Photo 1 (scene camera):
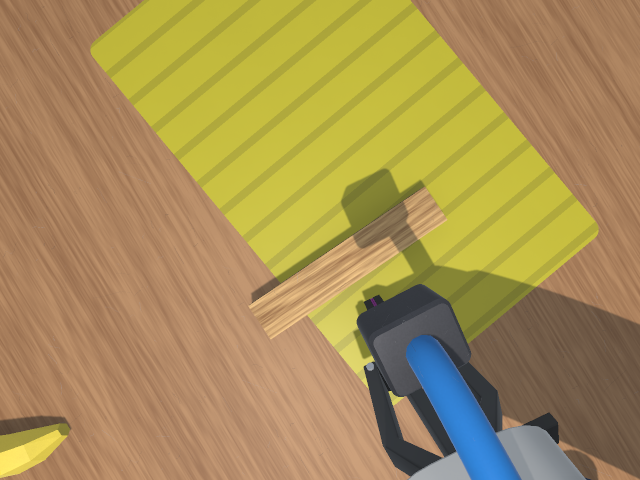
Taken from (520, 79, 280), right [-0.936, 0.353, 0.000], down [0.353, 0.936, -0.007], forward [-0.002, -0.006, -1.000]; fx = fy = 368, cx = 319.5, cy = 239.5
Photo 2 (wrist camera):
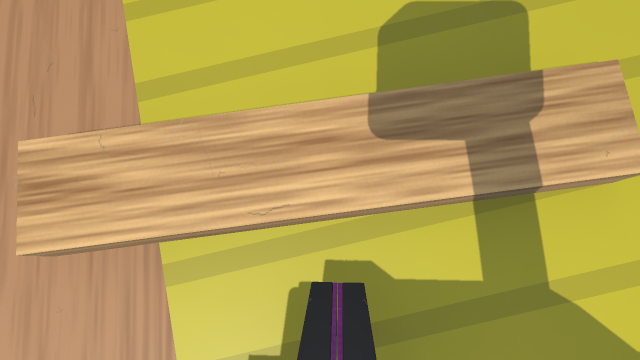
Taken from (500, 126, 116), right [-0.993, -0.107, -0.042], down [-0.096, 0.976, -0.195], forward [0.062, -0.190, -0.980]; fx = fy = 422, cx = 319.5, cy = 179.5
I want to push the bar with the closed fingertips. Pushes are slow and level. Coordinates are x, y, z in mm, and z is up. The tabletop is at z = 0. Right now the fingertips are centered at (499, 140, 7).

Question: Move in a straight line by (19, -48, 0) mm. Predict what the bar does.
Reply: It slides, and turns clockwise by about 15° (seen from above).
